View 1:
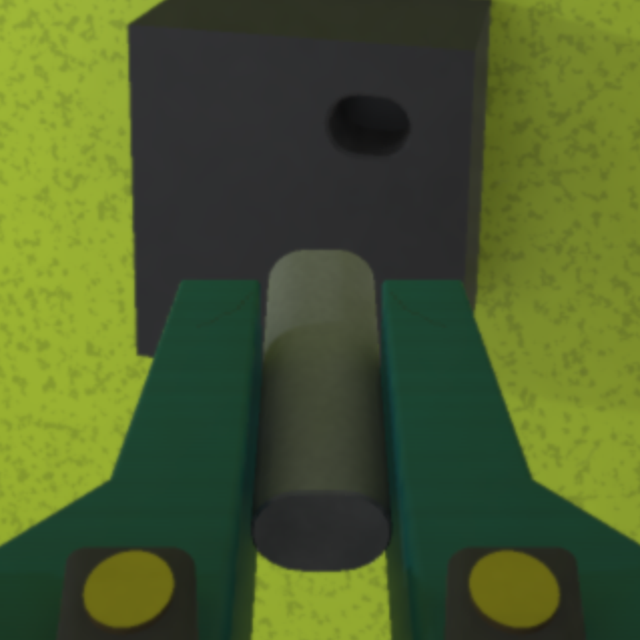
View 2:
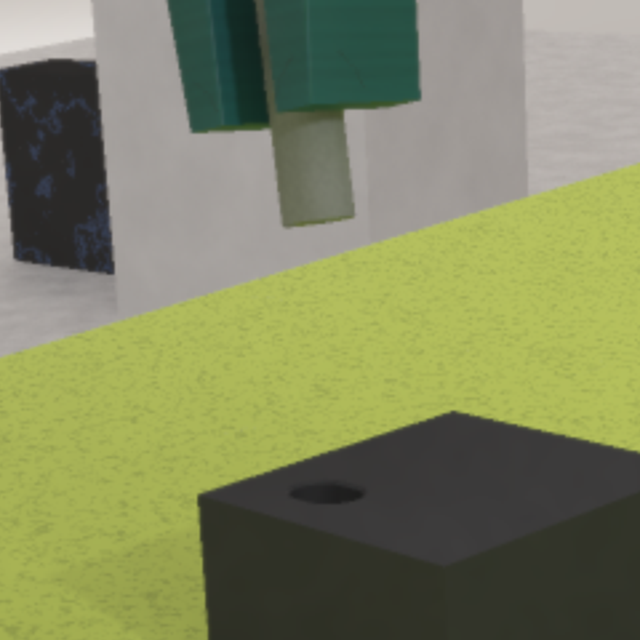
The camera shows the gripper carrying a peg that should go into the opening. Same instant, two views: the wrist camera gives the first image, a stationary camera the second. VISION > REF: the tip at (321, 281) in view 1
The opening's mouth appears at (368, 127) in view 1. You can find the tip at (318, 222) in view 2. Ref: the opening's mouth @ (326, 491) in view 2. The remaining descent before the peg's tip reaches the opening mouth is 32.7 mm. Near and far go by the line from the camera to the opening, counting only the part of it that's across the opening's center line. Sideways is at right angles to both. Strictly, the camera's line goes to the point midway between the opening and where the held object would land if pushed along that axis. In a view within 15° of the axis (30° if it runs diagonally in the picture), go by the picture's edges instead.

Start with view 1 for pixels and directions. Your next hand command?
Tilt the peg's back end 14 degrees left, pivoting on its tip. Move the peg 2.5 mm left and 2.0 mm toward the camera. Then guide it straight in.
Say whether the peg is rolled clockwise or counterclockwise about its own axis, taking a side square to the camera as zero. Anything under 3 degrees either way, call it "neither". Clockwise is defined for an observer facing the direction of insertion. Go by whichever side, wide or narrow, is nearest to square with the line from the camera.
neither
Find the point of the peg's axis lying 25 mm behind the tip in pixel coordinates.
(321, 494)
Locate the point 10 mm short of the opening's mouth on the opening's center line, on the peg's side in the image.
(352, 158)
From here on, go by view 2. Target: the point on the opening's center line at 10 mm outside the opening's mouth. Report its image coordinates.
(321, 413)
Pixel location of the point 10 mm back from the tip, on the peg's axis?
(308, 138)
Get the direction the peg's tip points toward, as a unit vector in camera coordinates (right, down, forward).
[0.12, 0.99, 0.09]
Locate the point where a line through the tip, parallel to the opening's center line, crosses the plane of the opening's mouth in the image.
(333, 483)
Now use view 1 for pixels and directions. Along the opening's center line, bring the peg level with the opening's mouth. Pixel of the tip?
(381, 150)
